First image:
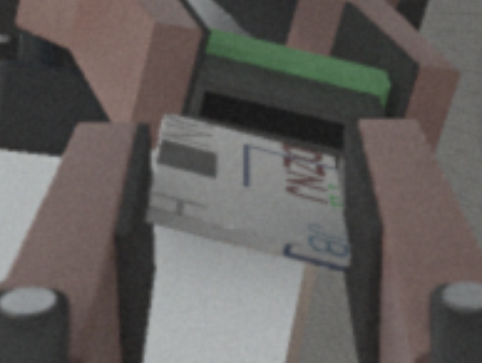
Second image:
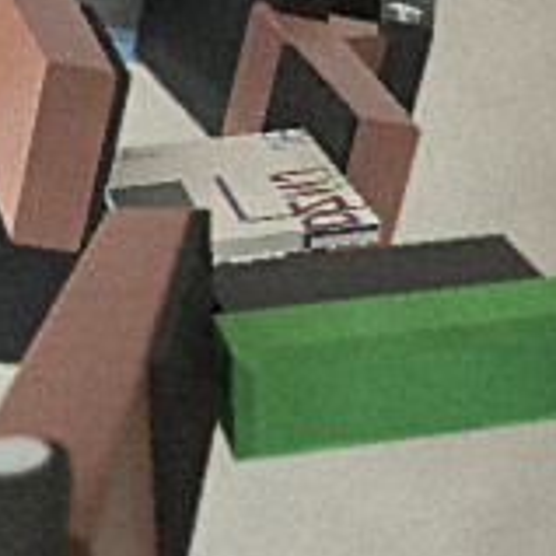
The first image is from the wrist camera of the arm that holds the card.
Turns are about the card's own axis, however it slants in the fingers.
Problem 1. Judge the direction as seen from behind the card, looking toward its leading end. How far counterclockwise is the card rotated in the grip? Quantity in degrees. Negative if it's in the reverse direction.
-16

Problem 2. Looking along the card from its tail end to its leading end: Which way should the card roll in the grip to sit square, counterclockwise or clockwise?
counterclockwise

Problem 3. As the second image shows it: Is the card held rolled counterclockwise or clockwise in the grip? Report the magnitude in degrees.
counterclockwise, 16°

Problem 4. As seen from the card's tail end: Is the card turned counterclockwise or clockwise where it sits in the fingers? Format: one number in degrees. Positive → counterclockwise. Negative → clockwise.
-16
